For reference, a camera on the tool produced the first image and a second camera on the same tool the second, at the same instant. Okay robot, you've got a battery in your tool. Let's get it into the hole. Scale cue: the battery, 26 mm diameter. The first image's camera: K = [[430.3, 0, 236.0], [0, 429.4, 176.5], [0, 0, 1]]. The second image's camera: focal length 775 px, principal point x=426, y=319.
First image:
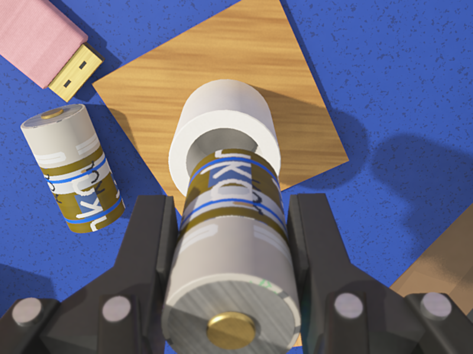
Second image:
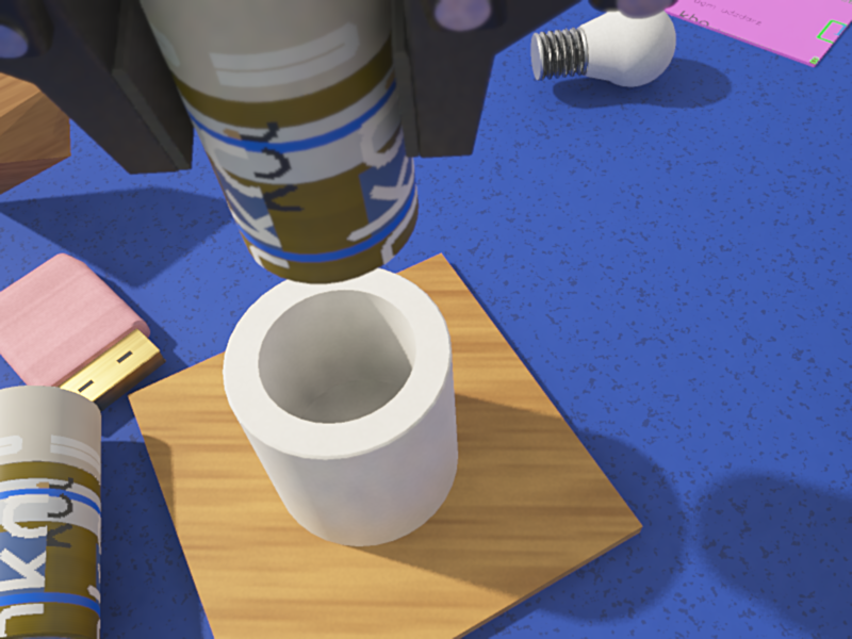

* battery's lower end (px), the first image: x=234, y=188
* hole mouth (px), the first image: x=224, y=164
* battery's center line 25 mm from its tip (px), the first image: x=232, y=243
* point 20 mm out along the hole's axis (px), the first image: x=223, y=192
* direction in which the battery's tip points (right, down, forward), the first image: [0.01, -0.49, 0.87]
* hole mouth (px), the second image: x=336, y=352
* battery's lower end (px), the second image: x=330, y=213
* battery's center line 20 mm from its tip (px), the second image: x=301, y=108
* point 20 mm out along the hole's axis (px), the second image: x=316, y=280
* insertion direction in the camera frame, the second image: [0.06, 0.58, 0.81]
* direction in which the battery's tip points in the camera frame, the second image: [0.07, 0.54, 0.84]
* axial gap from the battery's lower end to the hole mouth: 28.3 mm
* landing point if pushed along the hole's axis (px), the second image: x=356, y=324
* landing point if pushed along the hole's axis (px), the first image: x=233, y=149
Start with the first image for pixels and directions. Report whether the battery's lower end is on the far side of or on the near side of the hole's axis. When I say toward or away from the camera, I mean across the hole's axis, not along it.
near side
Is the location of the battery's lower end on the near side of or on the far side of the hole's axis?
near side
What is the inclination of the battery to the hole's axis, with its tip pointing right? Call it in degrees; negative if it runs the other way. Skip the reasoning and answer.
+1
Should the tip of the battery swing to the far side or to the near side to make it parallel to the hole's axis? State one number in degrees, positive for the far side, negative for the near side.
+2
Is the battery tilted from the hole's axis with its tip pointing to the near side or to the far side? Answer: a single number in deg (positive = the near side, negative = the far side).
+2
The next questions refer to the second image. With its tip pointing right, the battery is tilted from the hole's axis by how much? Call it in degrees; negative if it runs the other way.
+1
